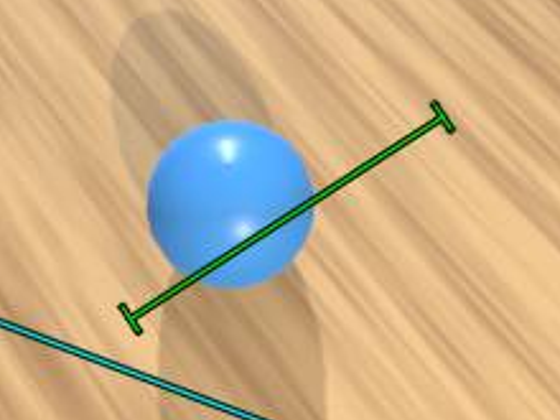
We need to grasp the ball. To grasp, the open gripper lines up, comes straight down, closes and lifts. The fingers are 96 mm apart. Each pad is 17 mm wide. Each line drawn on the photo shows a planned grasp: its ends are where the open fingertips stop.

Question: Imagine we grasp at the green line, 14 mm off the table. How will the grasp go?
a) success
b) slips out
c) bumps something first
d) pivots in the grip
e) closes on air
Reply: a
